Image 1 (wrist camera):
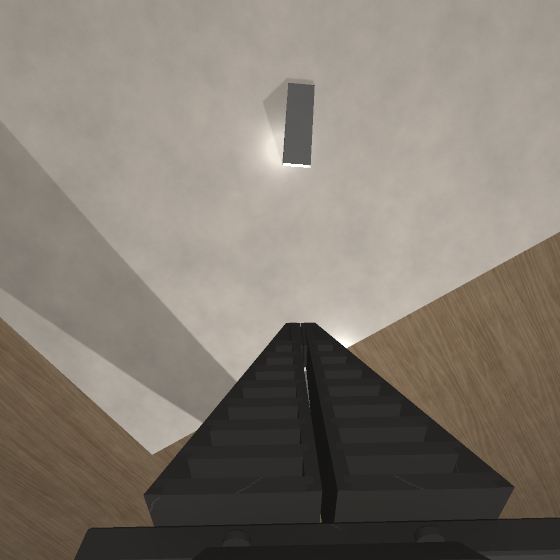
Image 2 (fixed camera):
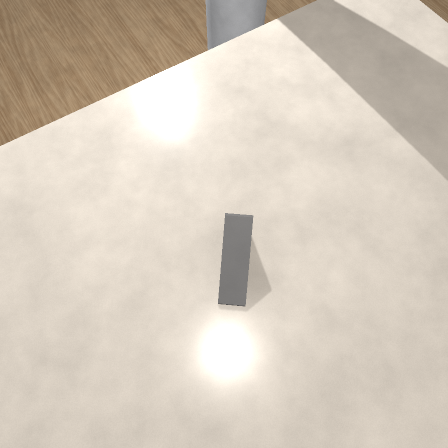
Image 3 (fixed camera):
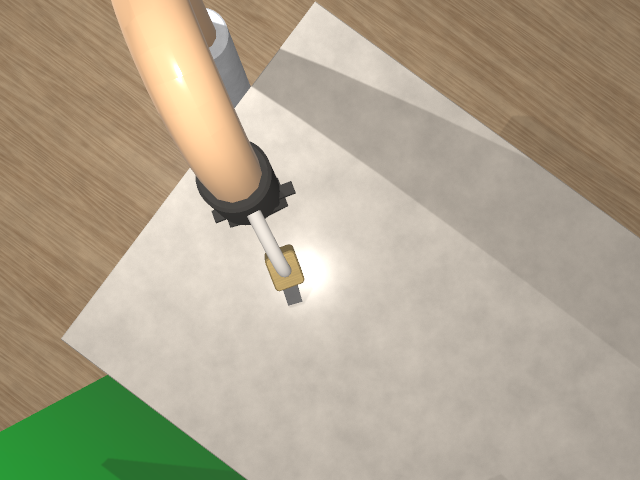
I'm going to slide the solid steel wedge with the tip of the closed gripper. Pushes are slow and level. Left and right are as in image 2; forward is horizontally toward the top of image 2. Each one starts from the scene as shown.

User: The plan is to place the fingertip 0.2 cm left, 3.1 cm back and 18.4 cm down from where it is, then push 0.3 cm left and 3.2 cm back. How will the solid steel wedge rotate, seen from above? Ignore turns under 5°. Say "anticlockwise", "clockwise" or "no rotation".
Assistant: no rotation

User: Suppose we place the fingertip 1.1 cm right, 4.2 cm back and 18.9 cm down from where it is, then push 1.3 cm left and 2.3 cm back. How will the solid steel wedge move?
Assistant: It slides along with almost no turn.

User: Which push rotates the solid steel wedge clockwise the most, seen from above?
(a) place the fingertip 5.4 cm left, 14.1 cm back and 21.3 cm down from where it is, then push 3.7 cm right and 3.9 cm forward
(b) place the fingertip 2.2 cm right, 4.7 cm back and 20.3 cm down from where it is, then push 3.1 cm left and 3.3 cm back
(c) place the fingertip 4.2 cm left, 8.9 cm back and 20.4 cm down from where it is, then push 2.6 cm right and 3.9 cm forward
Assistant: (c)
